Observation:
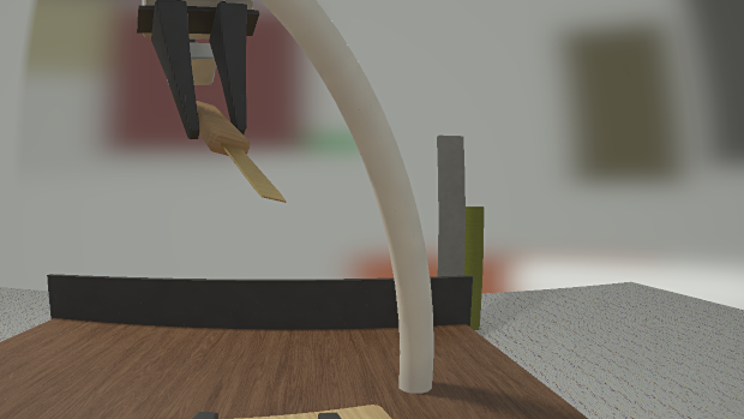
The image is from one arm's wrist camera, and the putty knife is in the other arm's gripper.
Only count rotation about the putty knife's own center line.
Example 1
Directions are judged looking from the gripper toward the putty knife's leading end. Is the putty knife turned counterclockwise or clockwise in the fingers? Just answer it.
counterclockwise
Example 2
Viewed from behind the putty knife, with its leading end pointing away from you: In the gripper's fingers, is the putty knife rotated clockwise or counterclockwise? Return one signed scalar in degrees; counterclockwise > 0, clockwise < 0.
17
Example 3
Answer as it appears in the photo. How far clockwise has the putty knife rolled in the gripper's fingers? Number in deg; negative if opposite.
17
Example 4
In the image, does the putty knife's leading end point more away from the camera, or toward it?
toward
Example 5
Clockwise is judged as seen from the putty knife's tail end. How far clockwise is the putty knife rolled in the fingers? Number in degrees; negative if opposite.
-17
